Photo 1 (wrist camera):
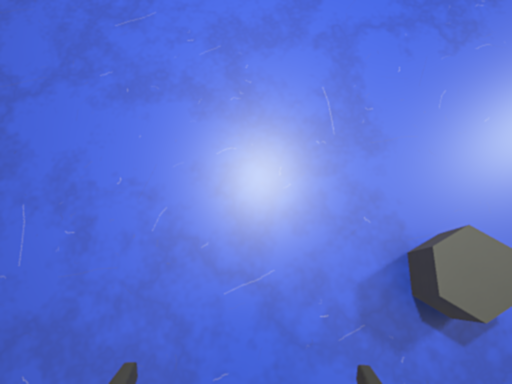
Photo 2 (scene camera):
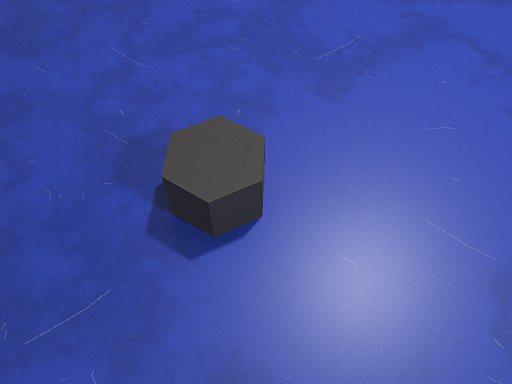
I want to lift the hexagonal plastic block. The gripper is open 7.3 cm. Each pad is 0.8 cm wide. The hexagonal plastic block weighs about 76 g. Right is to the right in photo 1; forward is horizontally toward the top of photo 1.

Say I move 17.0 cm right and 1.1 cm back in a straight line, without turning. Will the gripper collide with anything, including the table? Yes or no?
No
